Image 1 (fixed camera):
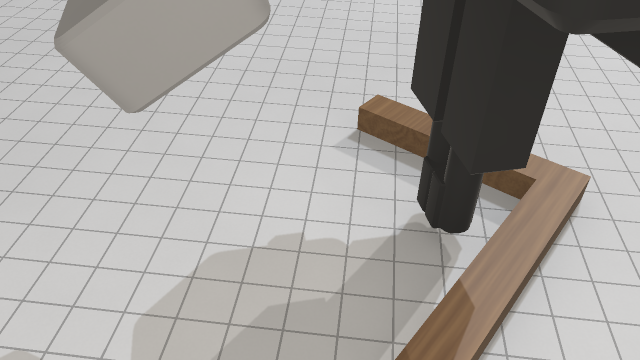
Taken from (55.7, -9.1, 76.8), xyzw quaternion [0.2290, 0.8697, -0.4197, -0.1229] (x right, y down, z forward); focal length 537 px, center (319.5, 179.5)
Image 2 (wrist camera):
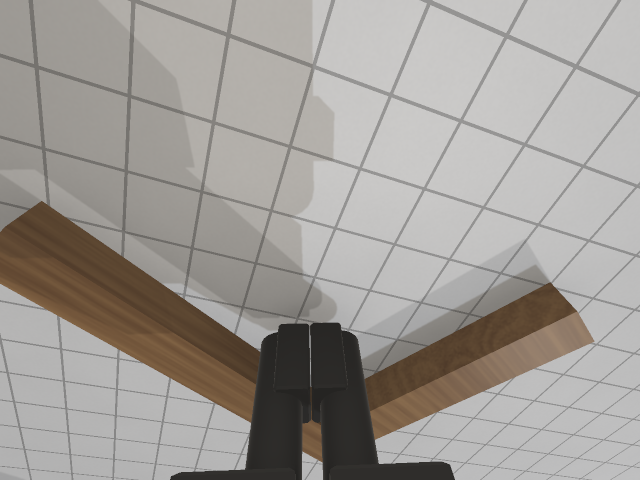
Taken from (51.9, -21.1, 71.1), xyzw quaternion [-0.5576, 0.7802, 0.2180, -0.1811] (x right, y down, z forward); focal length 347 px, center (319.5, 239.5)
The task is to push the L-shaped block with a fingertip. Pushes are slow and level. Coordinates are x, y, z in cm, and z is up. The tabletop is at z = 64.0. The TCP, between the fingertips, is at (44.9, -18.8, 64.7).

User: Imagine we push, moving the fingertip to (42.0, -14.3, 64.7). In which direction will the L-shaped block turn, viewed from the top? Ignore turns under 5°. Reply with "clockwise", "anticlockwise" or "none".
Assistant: anticlockwise

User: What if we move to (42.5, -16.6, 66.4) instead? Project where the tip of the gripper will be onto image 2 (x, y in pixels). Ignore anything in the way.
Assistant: (260, 467)
